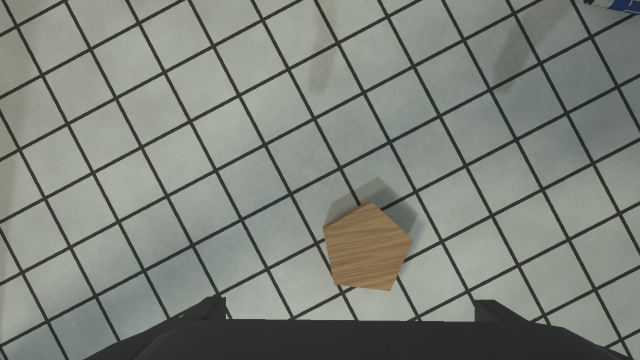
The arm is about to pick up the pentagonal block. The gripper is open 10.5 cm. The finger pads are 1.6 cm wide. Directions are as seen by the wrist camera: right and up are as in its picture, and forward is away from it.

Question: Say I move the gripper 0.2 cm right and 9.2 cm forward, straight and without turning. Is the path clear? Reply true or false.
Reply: true
